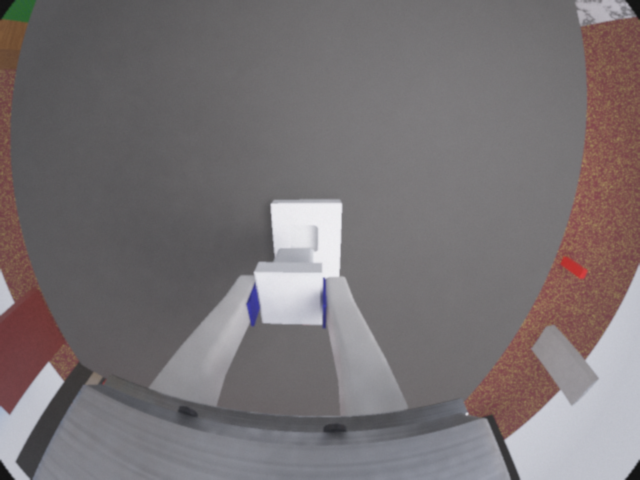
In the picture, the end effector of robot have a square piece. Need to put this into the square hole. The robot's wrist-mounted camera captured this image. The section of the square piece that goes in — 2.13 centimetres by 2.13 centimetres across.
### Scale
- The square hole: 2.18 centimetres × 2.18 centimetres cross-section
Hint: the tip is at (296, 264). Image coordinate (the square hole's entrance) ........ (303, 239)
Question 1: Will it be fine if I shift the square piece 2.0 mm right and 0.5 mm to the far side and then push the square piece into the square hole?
Yes. It's already straight, so go ahead.
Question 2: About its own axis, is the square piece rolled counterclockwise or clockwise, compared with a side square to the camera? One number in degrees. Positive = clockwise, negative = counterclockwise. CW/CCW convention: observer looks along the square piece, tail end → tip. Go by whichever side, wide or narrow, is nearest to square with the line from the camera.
-11
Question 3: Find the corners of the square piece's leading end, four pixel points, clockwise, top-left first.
(276, 247), (314, 248), (314, 280), (279, 279)
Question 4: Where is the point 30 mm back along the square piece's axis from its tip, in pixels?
(290, 294)
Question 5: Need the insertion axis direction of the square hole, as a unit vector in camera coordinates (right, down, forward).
[0.00, -0.39, 0.92]
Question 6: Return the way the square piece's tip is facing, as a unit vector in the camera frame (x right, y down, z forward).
[0.00, -0.39, 0.92]
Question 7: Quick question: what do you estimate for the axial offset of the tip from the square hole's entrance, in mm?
41.1 mm
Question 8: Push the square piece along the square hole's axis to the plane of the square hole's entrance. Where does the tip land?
(301, 237)
